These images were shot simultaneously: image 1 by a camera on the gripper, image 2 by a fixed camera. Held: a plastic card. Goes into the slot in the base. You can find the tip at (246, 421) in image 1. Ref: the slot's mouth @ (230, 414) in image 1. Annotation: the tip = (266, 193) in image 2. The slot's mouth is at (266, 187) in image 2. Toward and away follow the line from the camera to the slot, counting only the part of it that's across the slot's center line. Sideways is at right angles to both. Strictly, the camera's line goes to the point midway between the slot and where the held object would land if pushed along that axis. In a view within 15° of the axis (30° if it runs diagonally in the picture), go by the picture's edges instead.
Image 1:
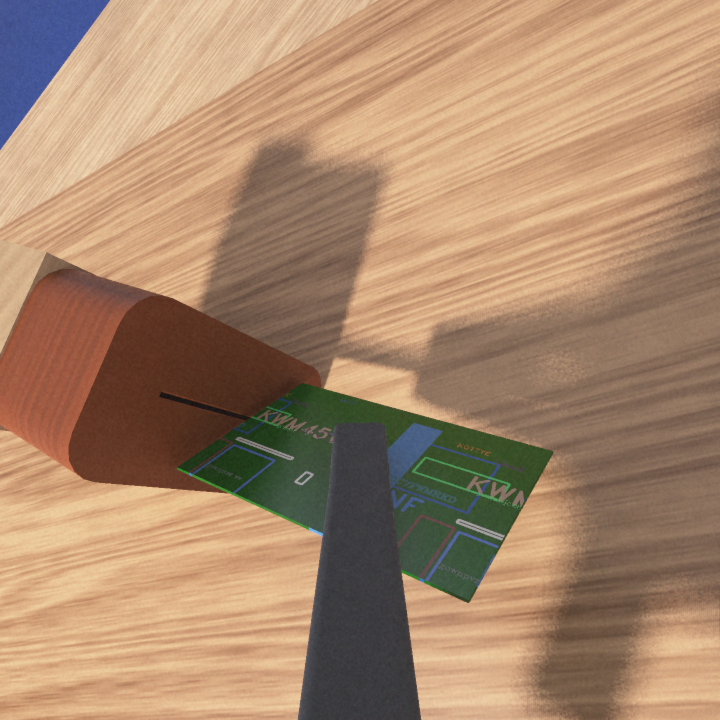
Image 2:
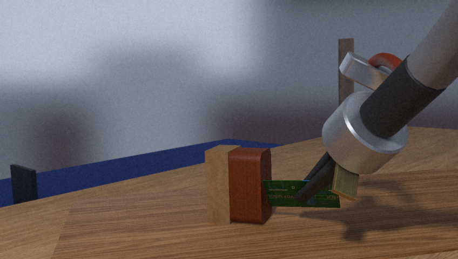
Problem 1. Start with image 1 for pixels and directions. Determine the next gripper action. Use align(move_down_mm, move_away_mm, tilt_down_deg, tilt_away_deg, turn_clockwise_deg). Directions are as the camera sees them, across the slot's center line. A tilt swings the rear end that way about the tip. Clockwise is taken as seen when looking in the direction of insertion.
align(0.0, -7.5, 3, 2, 40)
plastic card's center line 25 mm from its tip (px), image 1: (308, 442)
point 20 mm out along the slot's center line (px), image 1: (280, 435)
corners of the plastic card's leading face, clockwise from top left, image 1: (180, 464), (299, 384), (299, 386), (181, 466)
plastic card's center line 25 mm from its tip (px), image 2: (287, 193)
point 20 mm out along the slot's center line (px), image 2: (282, 188)
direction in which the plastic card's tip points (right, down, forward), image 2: [-0.95, 0.03, 0.30]
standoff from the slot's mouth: 0 mm
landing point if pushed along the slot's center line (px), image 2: (266, 193)
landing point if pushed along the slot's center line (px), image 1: (245, 420)
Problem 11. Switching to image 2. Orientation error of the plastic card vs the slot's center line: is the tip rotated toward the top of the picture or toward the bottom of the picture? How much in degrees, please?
2.7° down
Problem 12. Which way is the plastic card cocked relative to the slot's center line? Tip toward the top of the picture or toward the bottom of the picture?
down
